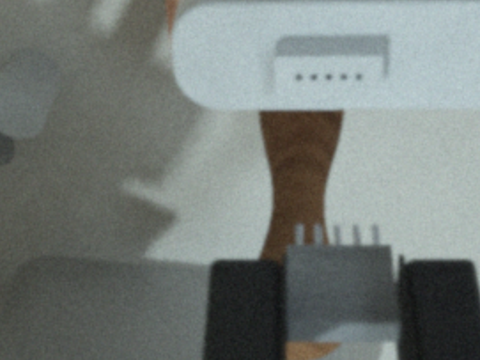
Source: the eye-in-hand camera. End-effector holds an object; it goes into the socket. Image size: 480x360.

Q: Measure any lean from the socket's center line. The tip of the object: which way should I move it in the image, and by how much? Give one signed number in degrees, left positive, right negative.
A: -2°

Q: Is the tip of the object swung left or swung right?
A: It's swung left.

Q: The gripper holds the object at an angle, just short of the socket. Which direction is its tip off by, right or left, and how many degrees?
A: Left, 2 degrees

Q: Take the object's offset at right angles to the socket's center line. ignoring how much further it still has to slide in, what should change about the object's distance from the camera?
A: make it farther

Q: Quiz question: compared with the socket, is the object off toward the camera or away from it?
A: Toward it

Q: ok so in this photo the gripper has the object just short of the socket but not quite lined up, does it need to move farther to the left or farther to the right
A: farther to the left
